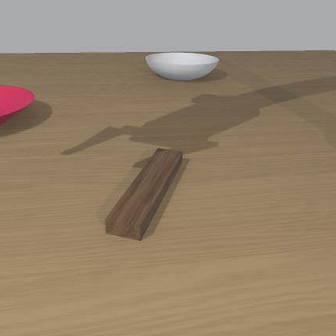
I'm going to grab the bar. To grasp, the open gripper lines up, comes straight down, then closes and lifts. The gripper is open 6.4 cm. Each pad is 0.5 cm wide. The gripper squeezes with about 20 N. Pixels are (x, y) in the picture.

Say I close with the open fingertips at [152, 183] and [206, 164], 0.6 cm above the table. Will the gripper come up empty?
Yes.
